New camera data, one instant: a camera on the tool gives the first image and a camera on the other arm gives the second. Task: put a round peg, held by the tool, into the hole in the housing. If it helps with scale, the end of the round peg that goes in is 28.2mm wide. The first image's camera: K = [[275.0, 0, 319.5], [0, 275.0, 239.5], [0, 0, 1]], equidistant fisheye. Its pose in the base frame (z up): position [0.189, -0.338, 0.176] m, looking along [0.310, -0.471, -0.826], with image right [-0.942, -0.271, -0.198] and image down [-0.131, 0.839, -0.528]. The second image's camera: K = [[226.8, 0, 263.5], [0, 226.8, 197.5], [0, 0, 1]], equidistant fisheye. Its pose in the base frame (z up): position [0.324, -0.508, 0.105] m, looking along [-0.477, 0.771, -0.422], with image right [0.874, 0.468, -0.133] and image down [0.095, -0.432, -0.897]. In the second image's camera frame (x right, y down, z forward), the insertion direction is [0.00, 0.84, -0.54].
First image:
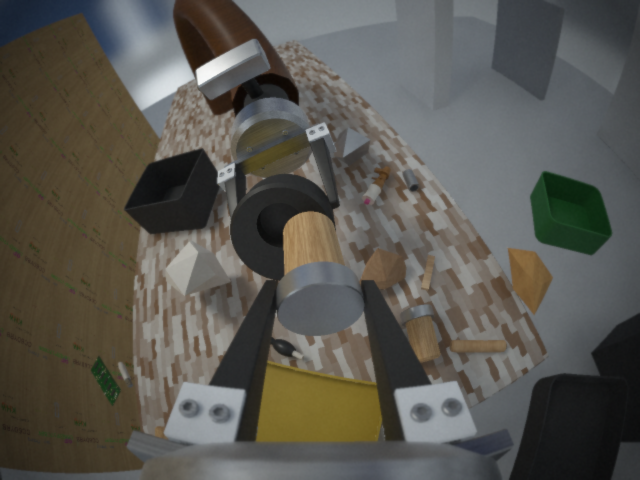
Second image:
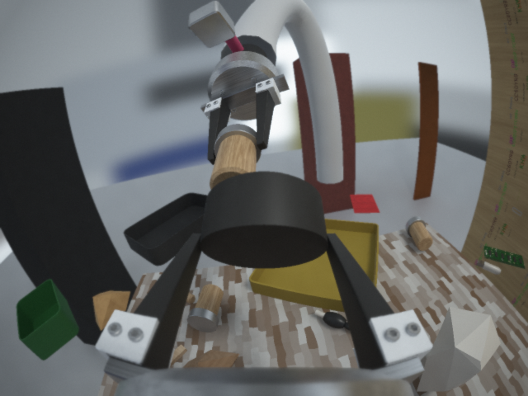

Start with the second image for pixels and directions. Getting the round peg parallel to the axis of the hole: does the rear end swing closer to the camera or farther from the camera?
Closer
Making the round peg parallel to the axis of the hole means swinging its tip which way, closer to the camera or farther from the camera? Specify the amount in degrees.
Farther, 15°
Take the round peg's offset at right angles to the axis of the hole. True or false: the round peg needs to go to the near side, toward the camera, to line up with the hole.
True
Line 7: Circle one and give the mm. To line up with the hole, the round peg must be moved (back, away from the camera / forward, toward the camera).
Forward, toward the camera, 7.1 mm
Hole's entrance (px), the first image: (280, 225)
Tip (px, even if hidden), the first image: (308, 231)
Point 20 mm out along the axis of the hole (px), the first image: (275, 240)
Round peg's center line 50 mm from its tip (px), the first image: (320, 303)
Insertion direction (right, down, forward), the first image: [0.00, -0.42, 0.91]
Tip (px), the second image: (232, 188)
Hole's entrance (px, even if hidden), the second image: (259, 198)
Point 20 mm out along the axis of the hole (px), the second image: (259, 170)
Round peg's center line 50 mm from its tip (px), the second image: (238, 147)
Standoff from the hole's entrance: 11.1 mm
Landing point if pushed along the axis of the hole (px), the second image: (230, 204)
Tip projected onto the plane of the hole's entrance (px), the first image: (309, 223)
